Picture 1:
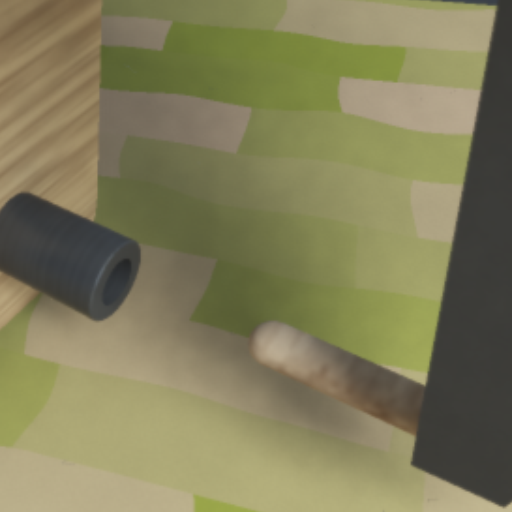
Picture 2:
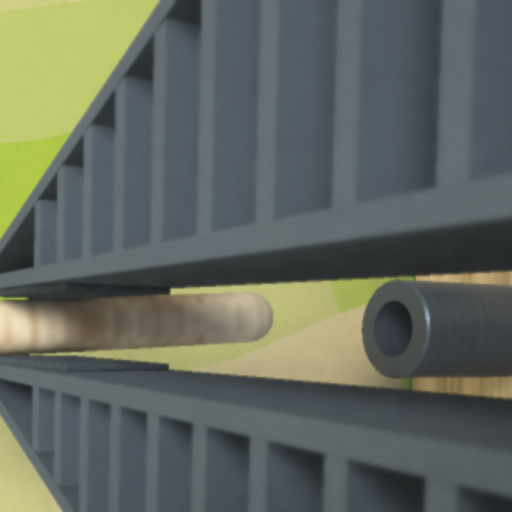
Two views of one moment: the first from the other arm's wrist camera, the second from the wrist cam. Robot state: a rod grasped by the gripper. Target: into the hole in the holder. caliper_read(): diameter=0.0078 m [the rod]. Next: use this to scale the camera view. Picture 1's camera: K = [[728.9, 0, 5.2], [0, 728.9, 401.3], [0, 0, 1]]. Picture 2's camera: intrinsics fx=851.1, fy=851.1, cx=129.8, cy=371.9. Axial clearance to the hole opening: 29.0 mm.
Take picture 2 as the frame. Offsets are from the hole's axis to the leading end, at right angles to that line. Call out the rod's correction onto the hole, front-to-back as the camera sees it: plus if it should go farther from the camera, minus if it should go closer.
+5.0 mm
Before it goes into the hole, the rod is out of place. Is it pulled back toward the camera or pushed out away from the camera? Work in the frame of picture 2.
Pulled back
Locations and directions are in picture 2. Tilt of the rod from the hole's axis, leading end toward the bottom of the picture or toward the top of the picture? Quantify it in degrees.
3.4 degrees up
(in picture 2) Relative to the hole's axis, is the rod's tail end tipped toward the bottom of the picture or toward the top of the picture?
down
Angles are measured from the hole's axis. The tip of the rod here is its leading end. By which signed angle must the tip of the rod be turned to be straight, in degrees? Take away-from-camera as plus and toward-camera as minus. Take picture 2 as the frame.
+2.0°
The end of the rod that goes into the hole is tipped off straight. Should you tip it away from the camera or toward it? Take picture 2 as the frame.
away
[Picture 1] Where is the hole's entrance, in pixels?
(117, 282)
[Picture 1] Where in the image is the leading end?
(251, 334)
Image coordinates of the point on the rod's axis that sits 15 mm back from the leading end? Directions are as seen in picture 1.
(335, 372)
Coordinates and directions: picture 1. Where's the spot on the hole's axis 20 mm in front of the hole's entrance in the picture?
(206, 326)
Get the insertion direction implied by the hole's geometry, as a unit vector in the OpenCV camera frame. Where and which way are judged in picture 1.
[-0.76, -0.48, 0.44]
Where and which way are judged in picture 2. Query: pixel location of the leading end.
(269, 316)
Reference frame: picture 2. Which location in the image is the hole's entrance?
(392, 328)
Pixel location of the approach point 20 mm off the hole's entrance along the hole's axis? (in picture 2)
(298, 327)
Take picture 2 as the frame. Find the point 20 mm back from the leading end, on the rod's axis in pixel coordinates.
(152, 321)
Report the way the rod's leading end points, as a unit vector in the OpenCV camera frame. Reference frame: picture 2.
[0.93, -0.06, 0.37]
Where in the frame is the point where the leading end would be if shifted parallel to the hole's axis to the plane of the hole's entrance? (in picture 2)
(412, 320)
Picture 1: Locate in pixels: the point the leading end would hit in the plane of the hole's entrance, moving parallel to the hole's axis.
(113, 267)
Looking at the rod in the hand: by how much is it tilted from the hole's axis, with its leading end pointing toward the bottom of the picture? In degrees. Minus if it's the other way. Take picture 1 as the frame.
1.2
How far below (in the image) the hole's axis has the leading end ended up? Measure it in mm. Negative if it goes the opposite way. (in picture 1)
-2.2
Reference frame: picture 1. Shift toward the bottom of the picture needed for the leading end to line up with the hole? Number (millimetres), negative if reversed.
2.2
